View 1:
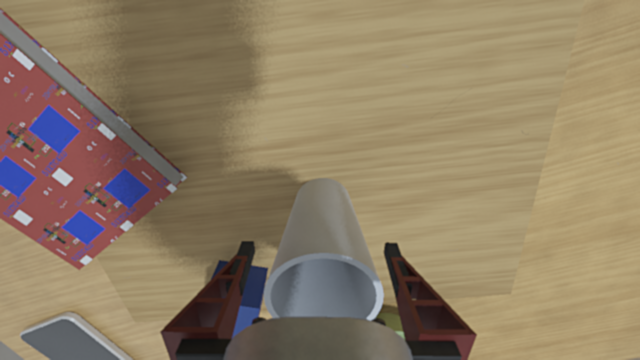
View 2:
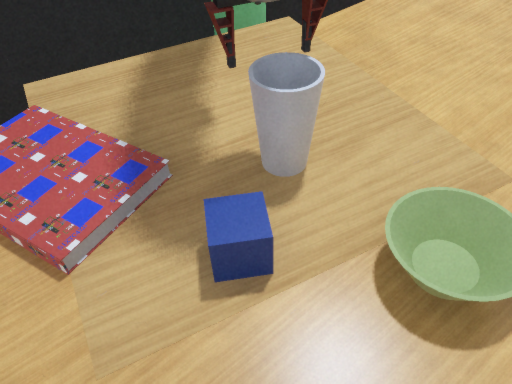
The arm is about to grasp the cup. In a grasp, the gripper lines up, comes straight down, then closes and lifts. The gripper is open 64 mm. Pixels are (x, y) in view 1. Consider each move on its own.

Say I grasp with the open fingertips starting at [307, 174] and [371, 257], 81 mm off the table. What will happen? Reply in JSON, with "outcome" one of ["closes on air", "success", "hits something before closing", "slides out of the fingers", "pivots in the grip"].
{"outcome": "hits something before closing"}

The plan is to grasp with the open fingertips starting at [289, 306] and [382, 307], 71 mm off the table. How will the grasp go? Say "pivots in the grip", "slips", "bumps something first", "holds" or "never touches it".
never touches it
